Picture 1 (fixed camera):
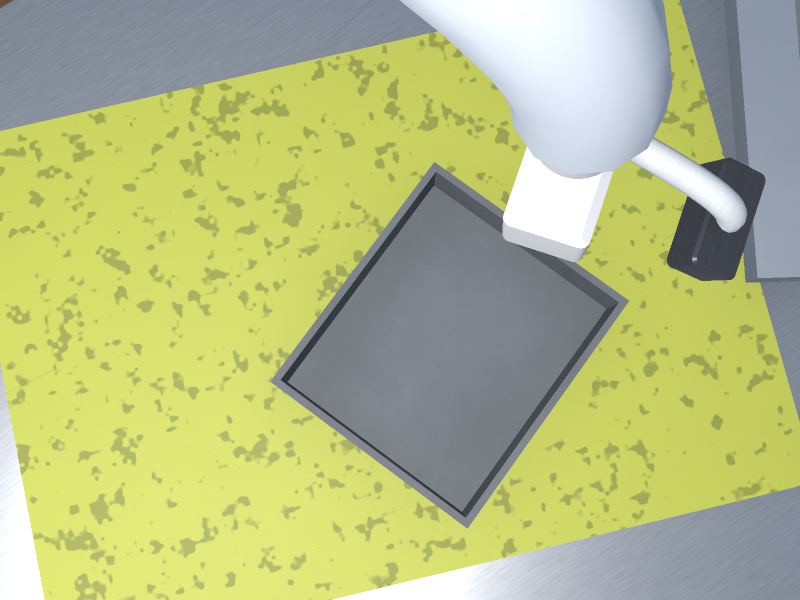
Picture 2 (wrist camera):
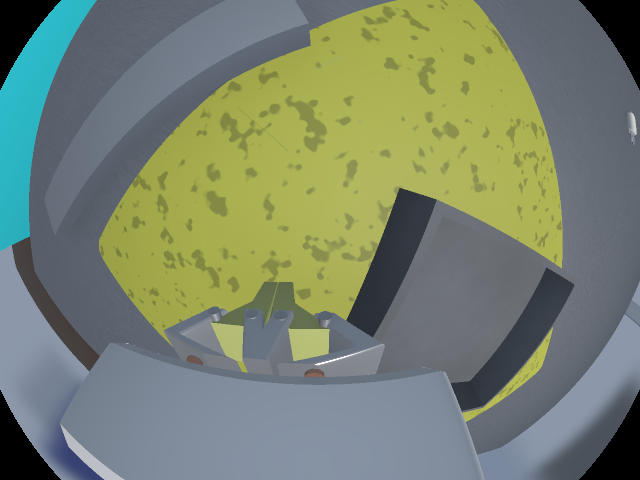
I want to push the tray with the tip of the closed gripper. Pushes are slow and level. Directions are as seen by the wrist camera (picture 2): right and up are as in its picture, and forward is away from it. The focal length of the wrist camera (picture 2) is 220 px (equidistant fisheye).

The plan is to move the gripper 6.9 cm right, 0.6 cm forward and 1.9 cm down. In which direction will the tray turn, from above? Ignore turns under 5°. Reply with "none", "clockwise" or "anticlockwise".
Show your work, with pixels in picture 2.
The push goes from [281, 302] to [414, 328].
In picture 2, it goes mostly right.
The center of mass is at [462, 335].
The push's line passes through the center of mass.
Pushing right, through the center of mass, slides it with almost no turn.
Answer: none

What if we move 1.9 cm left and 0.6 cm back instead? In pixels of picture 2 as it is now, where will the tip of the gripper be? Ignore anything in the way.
[238, 303]
